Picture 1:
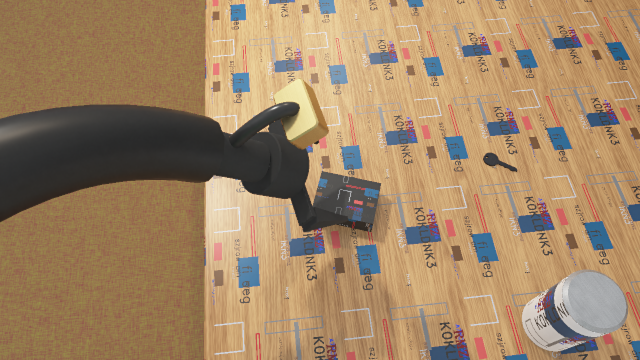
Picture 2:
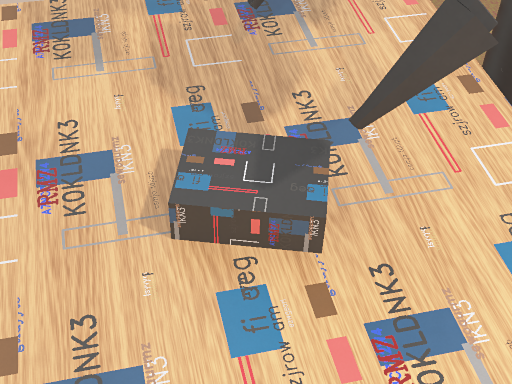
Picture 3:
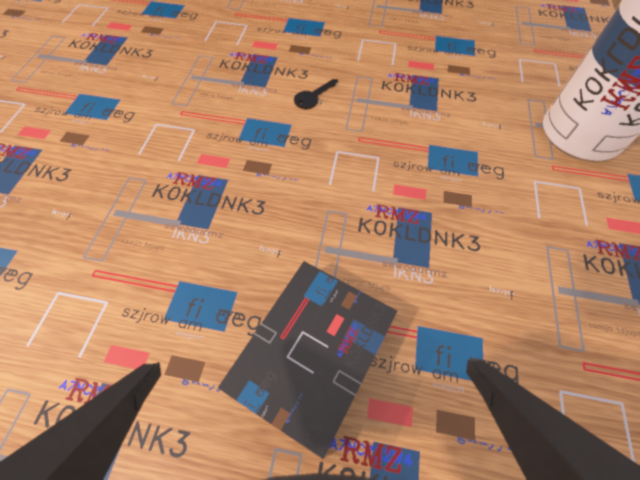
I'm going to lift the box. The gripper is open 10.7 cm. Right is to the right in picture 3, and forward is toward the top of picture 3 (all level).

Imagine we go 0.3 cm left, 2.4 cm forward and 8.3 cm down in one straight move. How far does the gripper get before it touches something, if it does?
All the way
